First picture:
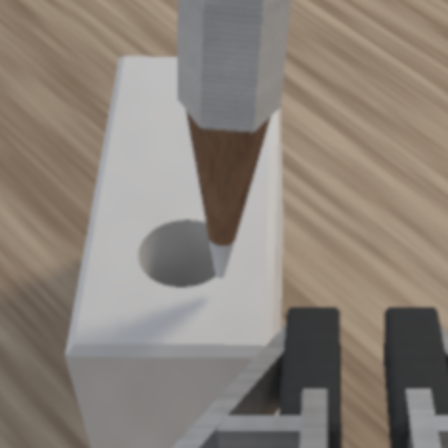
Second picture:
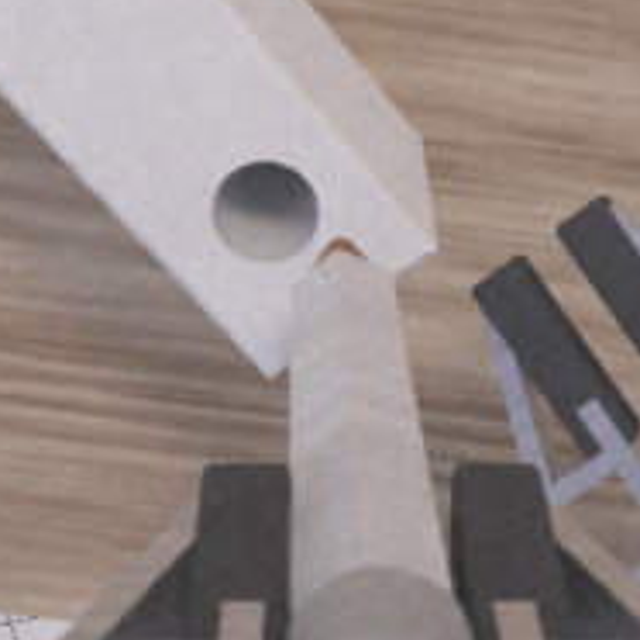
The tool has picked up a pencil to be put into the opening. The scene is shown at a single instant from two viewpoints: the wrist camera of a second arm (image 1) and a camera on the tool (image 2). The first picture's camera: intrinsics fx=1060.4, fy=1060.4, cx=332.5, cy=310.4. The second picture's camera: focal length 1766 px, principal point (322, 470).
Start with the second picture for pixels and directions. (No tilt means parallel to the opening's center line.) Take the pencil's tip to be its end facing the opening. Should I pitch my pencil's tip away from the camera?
No.
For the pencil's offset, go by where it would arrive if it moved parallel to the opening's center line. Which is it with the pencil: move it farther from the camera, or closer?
Move it closer to the camera, 1 mm.
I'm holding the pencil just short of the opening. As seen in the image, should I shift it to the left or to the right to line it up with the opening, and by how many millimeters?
To the left, 7 mm
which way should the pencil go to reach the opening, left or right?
left
